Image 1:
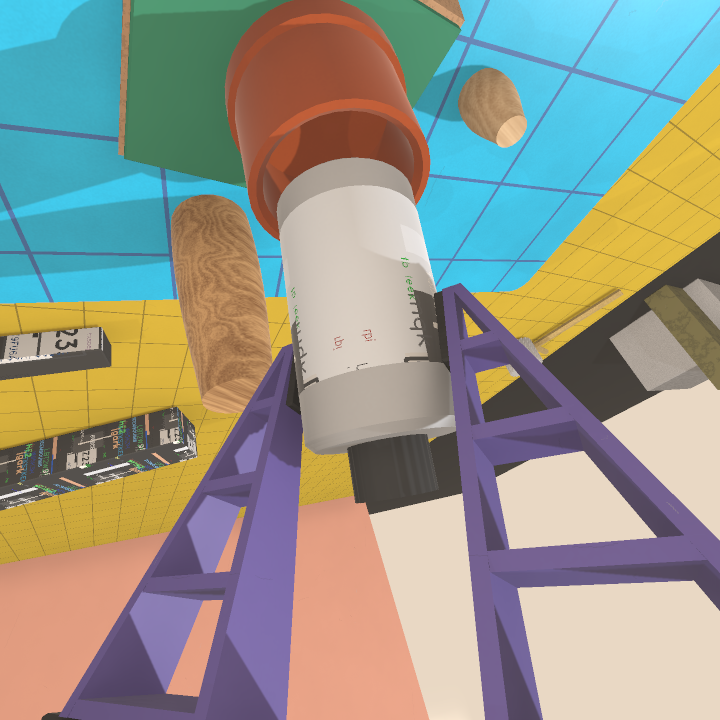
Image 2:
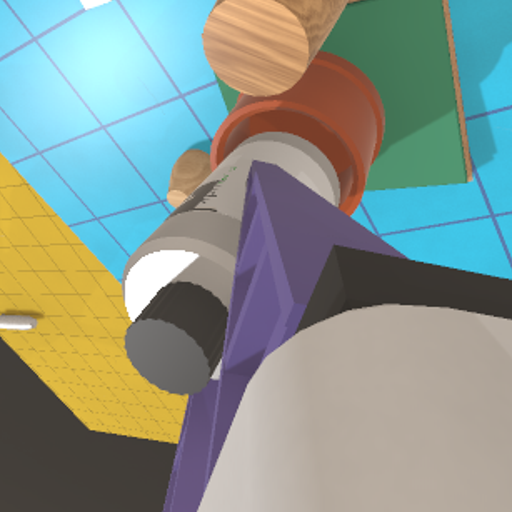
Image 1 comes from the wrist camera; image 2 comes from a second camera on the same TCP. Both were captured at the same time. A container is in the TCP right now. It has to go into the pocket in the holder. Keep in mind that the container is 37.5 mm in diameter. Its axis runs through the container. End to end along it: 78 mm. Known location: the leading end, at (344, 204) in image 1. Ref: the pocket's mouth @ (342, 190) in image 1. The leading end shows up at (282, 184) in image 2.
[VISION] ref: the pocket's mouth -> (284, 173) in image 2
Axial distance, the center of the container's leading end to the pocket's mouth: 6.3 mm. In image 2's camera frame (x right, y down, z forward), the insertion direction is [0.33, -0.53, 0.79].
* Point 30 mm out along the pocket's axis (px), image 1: (367, 275)
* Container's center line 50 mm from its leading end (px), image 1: (375, 376)
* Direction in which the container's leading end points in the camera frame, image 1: [-0.16, -0.94, 0.29]
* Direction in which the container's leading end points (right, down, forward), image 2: [0.36, -0.40, 0.84]
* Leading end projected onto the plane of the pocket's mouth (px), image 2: (287, 174)
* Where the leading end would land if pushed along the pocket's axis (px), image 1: (339, 188)
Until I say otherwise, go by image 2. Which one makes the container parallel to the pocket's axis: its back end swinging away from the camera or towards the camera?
Away
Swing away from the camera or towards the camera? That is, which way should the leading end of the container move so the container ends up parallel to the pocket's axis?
Towards
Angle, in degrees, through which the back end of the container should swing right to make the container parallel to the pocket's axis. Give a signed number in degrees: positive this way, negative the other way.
5
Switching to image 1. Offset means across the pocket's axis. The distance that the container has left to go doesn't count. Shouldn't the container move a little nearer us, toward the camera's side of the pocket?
No
